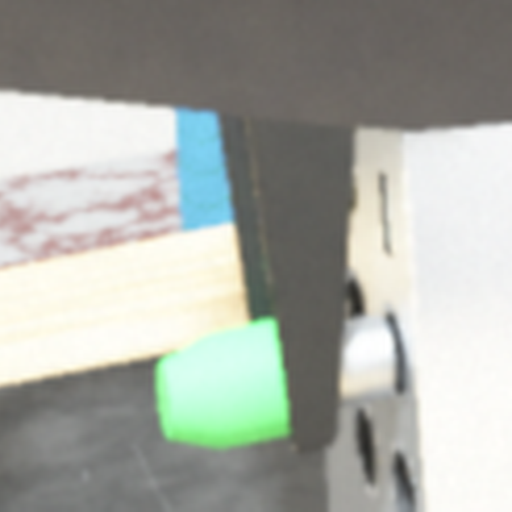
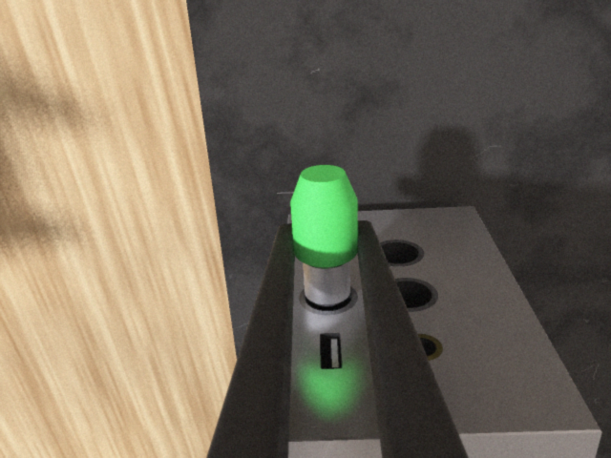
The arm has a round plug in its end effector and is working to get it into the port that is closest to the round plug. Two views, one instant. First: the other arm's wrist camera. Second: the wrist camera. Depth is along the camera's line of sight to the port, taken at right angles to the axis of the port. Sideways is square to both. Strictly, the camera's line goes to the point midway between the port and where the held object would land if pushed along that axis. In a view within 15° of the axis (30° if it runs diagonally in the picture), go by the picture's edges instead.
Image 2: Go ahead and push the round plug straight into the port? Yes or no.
Yes. It's lined up and straight, so push it straight in.

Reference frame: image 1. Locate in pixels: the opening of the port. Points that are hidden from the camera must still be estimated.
[394, 353]

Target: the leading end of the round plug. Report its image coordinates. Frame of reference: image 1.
[394, 353]

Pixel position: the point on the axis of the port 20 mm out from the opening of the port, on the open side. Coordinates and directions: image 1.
[264, 379]

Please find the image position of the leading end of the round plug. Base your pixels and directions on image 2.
[327, 296]

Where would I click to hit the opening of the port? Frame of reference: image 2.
[328, 297]

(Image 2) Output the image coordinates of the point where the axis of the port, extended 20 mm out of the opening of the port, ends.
[325, 229]

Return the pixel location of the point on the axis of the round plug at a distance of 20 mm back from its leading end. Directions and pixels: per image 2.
[325, 228]

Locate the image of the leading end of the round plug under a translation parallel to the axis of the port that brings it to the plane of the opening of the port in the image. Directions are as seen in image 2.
[327, 297]

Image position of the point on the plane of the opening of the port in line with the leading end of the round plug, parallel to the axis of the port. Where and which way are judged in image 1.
[395, 353]
